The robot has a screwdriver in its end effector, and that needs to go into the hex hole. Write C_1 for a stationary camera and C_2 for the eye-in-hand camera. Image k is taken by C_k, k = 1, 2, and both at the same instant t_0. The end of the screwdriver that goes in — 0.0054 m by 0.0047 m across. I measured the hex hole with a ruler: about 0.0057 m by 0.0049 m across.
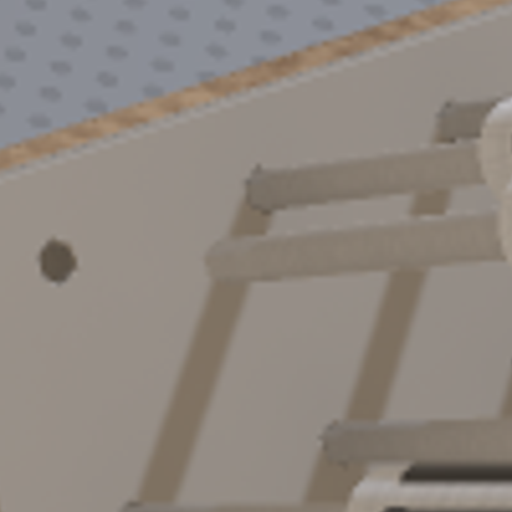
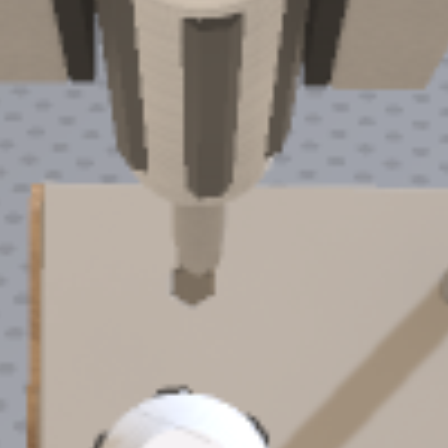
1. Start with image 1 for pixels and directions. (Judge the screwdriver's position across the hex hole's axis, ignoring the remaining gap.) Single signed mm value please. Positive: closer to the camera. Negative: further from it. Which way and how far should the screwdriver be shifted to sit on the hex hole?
1
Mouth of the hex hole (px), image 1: (57, 262)
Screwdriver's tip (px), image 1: (220, 262)
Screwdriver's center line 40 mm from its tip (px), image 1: (442, 240)
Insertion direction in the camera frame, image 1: [-0.41, 0.18, 0.89]
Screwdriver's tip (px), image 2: (198, 252)
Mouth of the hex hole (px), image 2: (191, 282)
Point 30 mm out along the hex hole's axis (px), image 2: (191, 235)
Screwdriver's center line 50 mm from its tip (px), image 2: (199, 145)
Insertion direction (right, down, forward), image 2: [-0.01, 0.01, 1.00]
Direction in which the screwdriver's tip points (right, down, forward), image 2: [-0.01, 0.01, 1.00]
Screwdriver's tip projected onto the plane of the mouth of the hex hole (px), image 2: (198, 301)
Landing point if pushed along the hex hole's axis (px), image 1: (68, 277)
